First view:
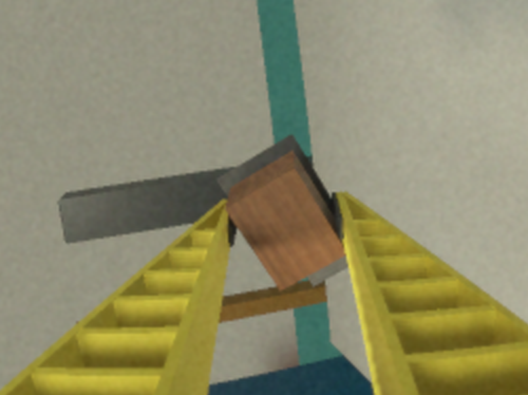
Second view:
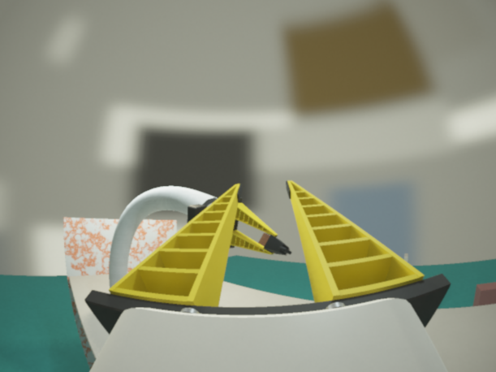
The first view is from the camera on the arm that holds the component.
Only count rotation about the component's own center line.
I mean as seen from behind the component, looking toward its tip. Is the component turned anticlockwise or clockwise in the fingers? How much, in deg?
Anticlockwise, 27°
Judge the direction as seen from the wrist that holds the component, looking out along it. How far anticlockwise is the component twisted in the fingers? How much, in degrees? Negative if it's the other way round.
27
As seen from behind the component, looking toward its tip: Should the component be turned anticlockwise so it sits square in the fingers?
No
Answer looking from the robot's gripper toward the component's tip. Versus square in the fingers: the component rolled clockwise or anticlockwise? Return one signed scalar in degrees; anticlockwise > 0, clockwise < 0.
27
